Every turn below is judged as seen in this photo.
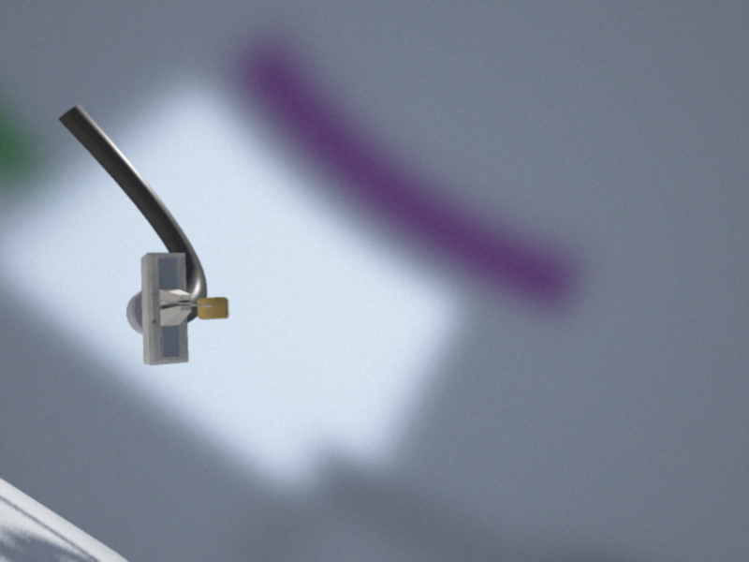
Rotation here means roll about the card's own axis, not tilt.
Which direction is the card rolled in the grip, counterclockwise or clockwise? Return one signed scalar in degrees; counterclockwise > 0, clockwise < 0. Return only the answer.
-10
